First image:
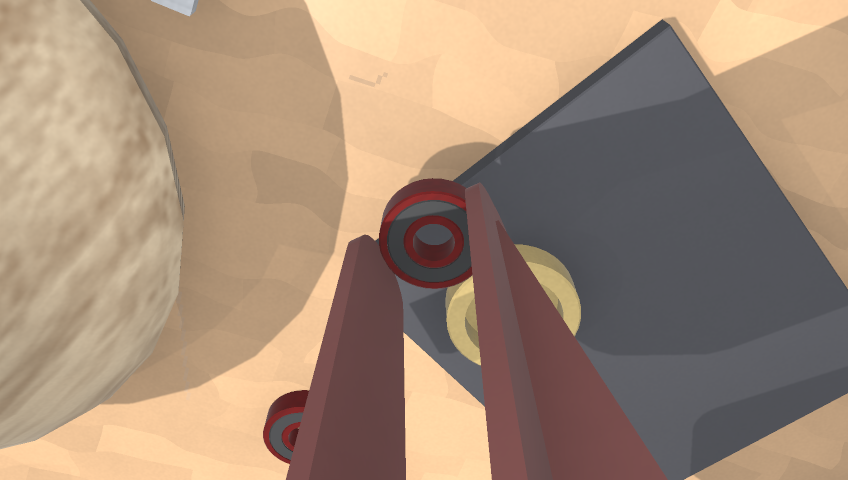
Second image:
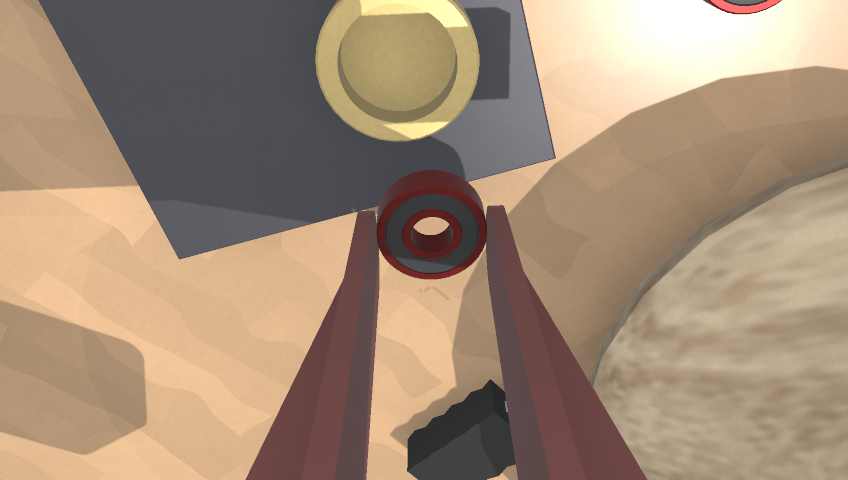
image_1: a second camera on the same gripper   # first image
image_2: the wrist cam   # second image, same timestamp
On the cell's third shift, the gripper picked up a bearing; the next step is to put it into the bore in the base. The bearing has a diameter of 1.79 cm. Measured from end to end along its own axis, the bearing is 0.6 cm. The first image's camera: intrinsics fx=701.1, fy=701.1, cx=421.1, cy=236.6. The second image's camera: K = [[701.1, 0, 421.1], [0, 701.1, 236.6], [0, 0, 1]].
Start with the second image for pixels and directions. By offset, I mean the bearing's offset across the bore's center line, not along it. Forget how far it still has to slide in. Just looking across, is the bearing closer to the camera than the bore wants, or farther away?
farther away

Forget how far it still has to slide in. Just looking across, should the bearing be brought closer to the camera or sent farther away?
closer

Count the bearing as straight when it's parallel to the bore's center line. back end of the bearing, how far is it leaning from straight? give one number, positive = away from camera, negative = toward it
+3°

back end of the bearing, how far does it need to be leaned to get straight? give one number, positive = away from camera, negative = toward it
-3°

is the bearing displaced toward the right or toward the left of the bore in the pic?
toward the right

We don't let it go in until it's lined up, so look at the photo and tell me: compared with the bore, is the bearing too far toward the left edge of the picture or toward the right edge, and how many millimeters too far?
Toward the right edge, 5 mm
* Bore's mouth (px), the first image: (514, 320)
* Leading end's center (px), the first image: (434, 227)
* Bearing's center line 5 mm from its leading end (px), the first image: (433, 241)
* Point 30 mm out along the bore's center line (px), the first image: (538, 440)
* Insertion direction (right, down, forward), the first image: [-0.01, -0.49, 0.87]
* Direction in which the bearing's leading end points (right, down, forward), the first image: [0.03, -0.46, 0.89]
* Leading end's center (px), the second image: (430, 217)
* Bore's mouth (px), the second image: (397, 65)
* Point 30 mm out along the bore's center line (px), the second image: (391, 137)
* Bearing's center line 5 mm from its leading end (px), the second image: (431, 233)
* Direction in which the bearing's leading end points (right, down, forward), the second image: [-0.03, -0.53, 0.85]
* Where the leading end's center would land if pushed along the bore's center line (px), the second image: (430, 212)
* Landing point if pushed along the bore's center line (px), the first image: (434, 221)

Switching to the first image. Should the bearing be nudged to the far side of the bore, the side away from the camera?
Yes

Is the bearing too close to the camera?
Yes.
